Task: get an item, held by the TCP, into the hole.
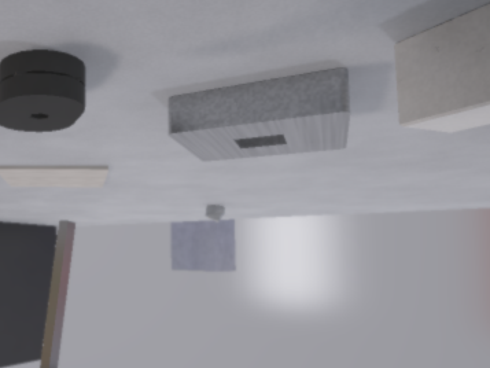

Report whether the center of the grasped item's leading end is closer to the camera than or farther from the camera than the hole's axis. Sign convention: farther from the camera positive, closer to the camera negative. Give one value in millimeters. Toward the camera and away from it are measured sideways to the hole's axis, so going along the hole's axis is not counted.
-4.3
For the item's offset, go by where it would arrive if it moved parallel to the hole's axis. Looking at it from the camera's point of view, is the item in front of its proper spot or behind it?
front
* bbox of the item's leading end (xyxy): [59, 219, 75, 223]
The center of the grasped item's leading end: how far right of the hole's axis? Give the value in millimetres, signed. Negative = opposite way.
8.1
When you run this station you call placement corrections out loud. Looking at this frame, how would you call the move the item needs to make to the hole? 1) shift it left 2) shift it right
1
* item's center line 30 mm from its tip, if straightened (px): (66, 336)
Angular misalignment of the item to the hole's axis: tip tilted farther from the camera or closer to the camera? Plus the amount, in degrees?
farther, 4 degrees
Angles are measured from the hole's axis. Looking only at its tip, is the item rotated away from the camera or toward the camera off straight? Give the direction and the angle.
Away from the camera, 4°
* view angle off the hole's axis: 73 degrees
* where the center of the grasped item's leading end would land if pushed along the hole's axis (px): (68, 112)
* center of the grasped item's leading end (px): (67, 221)
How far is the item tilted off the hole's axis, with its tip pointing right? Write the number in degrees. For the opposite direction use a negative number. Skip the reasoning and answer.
7
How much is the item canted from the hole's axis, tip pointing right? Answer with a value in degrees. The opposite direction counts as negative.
7
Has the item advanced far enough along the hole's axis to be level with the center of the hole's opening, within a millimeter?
no
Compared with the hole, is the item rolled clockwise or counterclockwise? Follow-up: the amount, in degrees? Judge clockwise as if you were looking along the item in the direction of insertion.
Hard to tell from this view: somewhere between 12 degrees clockwise and 22 degrees counterclockwise. A closer look or another angle would help.
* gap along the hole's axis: 30.1 mm
